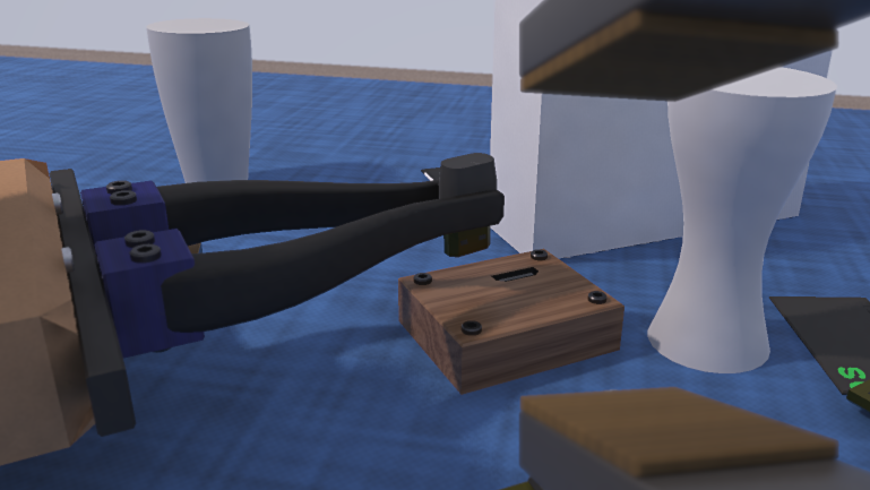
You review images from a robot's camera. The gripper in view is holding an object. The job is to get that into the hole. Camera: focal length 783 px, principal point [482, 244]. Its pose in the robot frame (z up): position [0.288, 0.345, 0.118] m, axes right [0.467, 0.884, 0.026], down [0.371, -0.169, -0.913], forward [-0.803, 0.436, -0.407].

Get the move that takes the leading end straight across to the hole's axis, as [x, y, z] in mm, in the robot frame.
[2.5, 14.7, 0.0]
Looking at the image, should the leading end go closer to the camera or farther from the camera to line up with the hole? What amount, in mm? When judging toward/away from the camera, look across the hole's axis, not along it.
5.0 mm farther
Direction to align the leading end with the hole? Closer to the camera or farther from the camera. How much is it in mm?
5.0 mm farther
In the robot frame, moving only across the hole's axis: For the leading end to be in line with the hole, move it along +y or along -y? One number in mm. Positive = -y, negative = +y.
-14.7
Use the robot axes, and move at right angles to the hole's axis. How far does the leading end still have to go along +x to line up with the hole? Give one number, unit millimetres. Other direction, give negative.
2.5
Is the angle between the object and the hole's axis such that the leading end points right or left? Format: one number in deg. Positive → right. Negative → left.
2
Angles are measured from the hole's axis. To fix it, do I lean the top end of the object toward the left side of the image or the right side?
Right side
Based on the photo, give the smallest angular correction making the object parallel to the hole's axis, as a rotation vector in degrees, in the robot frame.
[-2, 0, 0]
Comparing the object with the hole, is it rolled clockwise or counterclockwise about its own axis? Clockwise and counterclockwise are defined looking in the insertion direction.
Counterclockwise
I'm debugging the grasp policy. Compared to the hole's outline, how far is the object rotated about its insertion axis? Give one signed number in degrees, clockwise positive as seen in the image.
-6°
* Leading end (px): [469, 250]
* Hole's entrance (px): [516, 274]
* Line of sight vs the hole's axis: 64 deg
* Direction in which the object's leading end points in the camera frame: [0.01, 0.90, 0.43]
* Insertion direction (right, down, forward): [-0.03, 0.91, 0.41]
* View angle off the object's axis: 64 deg
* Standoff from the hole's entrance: 9.7 mm
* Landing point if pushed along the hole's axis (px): [468, 280]
